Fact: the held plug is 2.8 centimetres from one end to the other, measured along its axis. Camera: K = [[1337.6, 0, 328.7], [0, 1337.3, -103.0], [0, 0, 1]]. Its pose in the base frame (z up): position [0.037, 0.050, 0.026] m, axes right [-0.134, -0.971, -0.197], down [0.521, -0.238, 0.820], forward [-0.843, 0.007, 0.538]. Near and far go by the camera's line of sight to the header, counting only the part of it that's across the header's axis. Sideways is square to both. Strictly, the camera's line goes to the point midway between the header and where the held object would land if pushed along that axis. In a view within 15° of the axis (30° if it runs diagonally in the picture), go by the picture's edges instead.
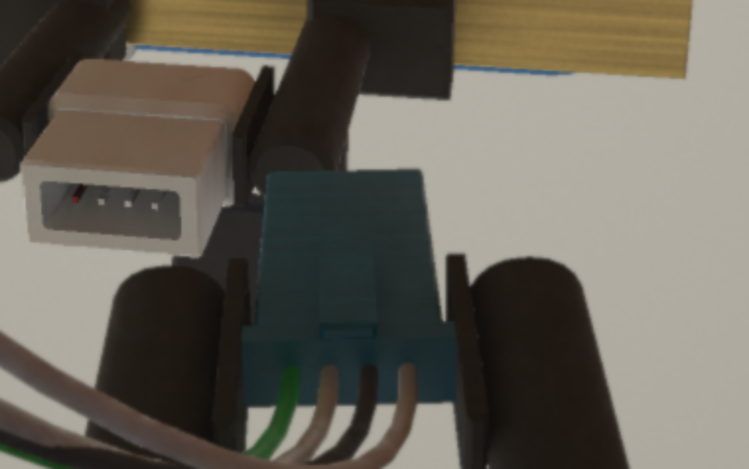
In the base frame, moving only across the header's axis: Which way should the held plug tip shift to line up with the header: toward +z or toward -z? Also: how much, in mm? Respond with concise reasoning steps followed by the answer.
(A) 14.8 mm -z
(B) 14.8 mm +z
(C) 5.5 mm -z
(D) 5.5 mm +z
Move to the right ≈ -21.5 mm, along [0.09, -0.99, 0.13]
Move away from the viewer ≈ 18.1 mm, along [0.21, 0.14, 0.97]
z: -21.5 × 0.13 + 18.1 × 0.97 = 14.8 mm
=> B

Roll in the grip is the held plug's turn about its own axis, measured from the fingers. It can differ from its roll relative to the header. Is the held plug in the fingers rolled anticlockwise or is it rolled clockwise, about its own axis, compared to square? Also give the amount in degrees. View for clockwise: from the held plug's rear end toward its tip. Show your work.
Across its tip, its midline runs from (268, 196) to (422, 192)
Square in the fingers, that would run from (268, 196) to (422, 192)
So it's rolled about 0°
=> 0°

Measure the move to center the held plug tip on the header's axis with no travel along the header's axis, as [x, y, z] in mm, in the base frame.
[1.9, 23.8, 14.8]

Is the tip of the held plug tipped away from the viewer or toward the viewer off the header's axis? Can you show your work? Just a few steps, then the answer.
Tip at (345, 194)
20 mm back along its center line: (348, 314)
If it were straight, that would be at (313, 319)
The difference has a component of 16.4 px toward the viewer
At about 10.15 px/mm, that's 16.4 / 10.15 = 1.6 mm
Its rear end leans asin(1.6 / 20) = 5° that way, so its tip points away from the viewer
=> away

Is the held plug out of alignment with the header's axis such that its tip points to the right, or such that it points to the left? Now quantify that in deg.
7° left

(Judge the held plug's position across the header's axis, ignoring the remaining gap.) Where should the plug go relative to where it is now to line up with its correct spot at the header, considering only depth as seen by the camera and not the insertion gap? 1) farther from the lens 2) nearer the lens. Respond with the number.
1

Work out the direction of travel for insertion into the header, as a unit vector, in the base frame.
[-0.97, -0.06, 0.22]

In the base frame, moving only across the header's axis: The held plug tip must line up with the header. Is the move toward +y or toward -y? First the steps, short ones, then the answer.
Move to the right ≈ -21.5 mm, along [0.09, -0.99, 0.13]
Move away from the viewer ≈ 18.1 mm, along [0.21, 0.14, 0.97]
y: -21.5 × -0.99 + 18.1 × 0.14 = 23.8 mm
=> +y

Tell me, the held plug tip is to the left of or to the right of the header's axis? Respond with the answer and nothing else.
right

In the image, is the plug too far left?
No

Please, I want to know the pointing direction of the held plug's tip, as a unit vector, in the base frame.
[-0.96, 0.07, 0.28]
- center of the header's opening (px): (110, 210)
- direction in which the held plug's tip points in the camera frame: [0.00, -0.29, 0.96]
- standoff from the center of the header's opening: 8.1 mm
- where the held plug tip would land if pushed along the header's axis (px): (356, 153)
